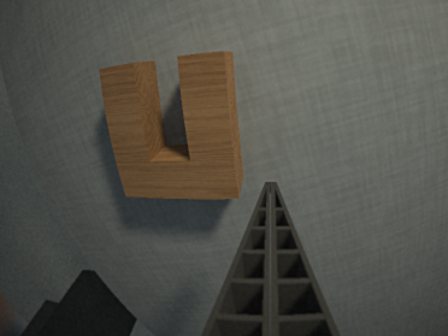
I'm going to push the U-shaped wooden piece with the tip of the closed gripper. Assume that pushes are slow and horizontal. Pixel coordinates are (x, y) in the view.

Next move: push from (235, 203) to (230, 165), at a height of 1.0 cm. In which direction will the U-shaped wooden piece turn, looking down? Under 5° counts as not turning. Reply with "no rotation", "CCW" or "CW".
CCW
